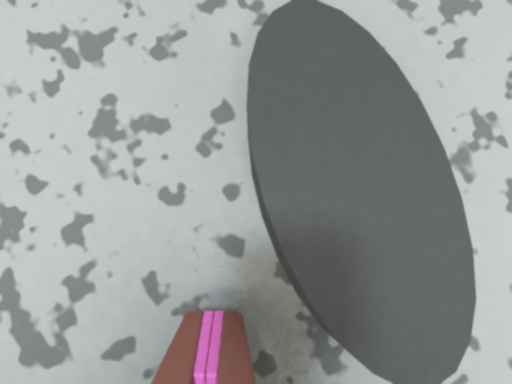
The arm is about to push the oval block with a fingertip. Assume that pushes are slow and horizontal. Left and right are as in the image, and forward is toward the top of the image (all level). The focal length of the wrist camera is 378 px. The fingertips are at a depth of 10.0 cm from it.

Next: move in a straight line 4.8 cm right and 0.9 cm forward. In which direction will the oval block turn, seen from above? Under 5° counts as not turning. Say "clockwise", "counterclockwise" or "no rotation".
counterclockwise
